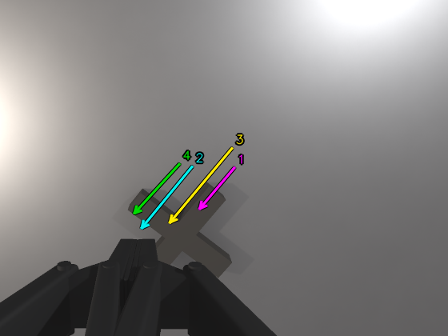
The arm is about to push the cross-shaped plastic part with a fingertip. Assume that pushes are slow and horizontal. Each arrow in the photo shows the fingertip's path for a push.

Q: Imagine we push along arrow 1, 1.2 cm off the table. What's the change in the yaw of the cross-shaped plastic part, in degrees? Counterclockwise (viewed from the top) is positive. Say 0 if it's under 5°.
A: 0
